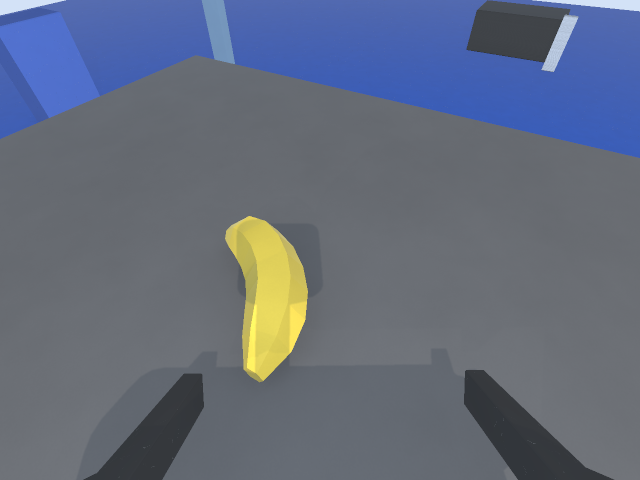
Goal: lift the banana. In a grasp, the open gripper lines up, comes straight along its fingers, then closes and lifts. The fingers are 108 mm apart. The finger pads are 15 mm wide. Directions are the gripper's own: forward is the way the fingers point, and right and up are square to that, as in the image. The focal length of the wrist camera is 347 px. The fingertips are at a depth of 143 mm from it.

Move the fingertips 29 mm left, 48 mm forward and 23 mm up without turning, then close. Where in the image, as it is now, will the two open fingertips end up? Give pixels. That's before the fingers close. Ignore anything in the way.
(177, 304) and (376, 302)

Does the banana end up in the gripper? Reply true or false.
true

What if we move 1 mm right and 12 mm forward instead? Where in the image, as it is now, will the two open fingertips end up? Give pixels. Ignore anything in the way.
(214, 376) and (455, 373)

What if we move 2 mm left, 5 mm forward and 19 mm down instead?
(205, 426) and (454, 423)

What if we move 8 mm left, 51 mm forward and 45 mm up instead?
(215, 261) and (413, 259)

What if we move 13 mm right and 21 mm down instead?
(235, 437) and (492, 434)

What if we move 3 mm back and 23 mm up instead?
(197, 339) and (469, 335)
